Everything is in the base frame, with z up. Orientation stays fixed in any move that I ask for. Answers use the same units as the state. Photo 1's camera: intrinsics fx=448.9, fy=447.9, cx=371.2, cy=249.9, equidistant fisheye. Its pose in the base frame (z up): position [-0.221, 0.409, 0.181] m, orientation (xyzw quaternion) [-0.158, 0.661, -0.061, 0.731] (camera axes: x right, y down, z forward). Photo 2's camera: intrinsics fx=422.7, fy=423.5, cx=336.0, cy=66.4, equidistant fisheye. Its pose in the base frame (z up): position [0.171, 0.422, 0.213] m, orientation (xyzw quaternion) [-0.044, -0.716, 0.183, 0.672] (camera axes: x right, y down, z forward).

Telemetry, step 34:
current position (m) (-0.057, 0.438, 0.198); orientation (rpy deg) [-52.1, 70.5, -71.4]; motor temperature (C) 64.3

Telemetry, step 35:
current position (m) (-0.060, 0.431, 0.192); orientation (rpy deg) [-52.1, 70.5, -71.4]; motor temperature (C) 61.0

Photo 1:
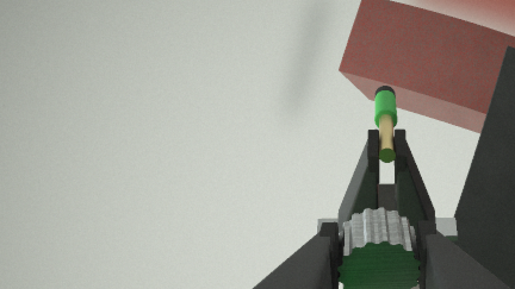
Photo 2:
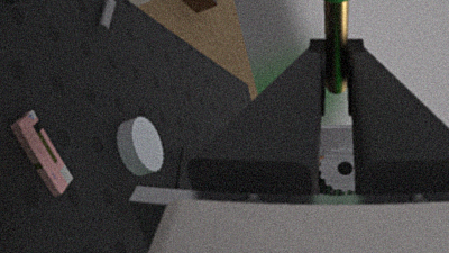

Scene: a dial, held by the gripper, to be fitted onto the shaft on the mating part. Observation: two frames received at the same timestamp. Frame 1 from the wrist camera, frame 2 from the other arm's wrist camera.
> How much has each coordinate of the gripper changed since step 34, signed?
(-0.003, -0.007, -0.006)
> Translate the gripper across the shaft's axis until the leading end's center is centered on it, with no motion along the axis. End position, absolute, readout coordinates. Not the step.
(-0.060, 0.430, 0.188)
